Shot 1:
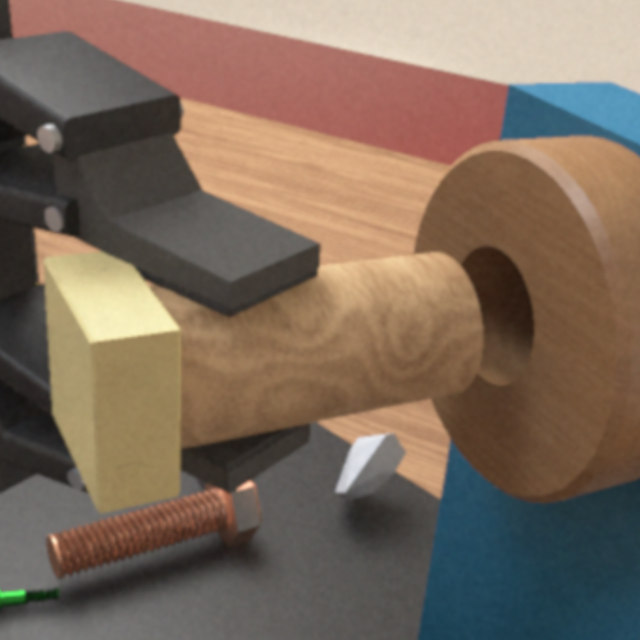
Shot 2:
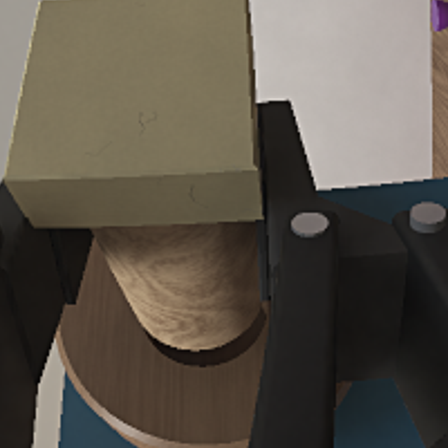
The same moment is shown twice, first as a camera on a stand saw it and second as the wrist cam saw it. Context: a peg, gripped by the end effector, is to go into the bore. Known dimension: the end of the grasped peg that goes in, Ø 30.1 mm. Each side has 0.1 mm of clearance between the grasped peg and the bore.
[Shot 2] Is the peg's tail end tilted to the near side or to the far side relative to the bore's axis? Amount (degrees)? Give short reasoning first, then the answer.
Tip at (197, 287)
50 mm back along its center line: (162, 173)
If it were straight, that would be at (162, 173)
The difference has a component of 0.3 px to the far side
At about 5.0 px/mm, that's 0.3 / 5.0 = 0.1 mm
Its tail end leans asin(0.1 / 50) = 0° that way
Answer: 0°
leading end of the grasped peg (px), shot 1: (442, 323)
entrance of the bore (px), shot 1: (491, 315)
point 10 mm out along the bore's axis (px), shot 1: (452, 322)
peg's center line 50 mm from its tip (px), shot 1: (215, 359)
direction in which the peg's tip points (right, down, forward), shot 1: [0.87, -0.15, 0.48]
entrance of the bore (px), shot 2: (203, 307)
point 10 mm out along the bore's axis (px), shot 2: (199, 291)
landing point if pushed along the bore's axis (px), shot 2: (203, 307)
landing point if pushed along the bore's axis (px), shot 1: (491, 315)
